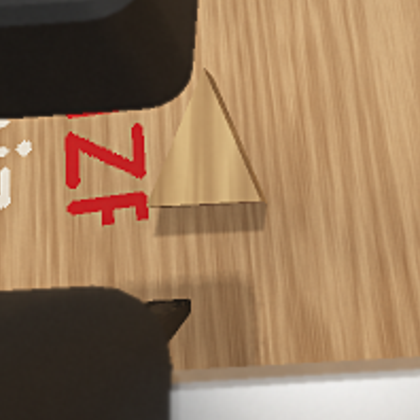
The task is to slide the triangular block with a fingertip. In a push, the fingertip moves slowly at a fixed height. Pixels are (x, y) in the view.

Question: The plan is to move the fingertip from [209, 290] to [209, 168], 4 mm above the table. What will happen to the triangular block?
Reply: It slides along with almost no turn.

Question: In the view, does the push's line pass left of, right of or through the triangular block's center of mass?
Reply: Through it

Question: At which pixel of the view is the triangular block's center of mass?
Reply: [208, 159]

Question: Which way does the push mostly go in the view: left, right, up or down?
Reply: up
